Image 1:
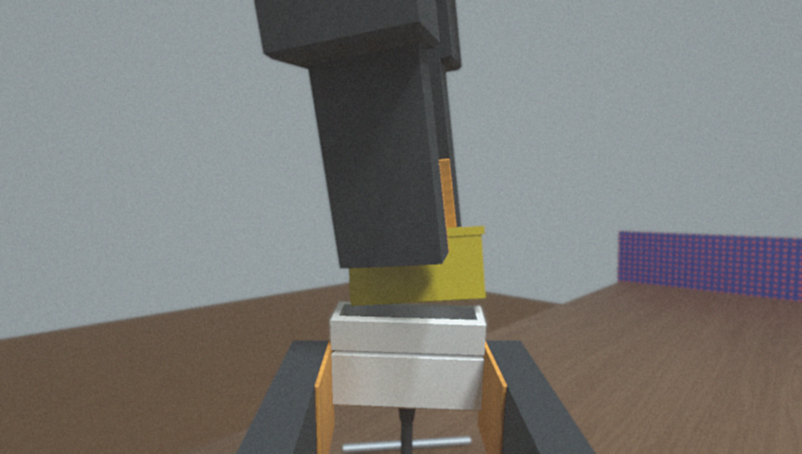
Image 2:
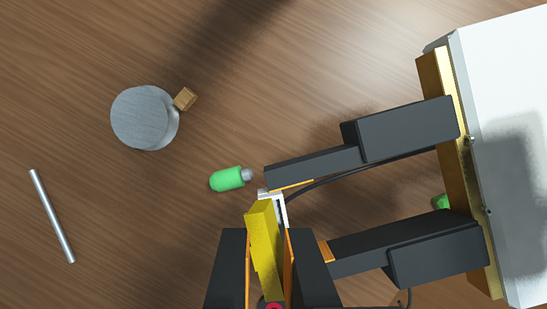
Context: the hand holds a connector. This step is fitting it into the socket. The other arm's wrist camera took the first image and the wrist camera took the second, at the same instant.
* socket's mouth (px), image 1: (408, 311)
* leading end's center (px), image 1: (417, 300)
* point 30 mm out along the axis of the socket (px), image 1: (409, 189)
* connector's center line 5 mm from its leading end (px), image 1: (416, 280)
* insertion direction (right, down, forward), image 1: [-0.01, 0.97, 0.23]
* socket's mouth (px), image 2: (278, 238)
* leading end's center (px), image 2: (272, 235)
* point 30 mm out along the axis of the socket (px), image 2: (286, 271)
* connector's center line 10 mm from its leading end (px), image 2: (268, 248)
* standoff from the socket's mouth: 0.002 m
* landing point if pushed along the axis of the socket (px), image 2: (272, 234)
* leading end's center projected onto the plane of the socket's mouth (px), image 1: (417, 308)
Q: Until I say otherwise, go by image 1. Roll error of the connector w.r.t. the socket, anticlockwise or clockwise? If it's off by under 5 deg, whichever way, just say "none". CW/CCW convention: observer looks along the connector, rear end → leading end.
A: none
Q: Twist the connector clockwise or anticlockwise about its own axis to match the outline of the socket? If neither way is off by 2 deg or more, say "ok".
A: ok
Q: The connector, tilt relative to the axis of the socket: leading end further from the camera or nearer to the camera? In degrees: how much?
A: 14 deg nearer
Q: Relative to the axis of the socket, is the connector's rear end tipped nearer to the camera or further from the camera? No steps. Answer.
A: further
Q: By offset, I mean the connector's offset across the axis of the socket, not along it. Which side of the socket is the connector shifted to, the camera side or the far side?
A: The far side, 2 mm.
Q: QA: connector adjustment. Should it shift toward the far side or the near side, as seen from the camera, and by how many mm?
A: Near side, 2 mm
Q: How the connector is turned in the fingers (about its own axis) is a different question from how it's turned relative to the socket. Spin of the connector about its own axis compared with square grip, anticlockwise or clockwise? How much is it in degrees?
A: 14 deg anticlockwise
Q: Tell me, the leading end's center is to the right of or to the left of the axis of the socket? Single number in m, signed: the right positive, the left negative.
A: +0.002
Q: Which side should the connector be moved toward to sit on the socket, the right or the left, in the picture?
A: left
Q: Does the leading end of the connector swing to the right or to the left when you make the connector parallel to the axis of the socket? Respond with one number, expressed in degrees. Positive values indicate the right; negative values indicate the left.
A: -4
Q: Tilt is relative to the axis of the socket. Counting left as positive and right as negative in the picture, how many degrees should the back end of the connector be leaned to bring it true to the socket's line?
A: -4°
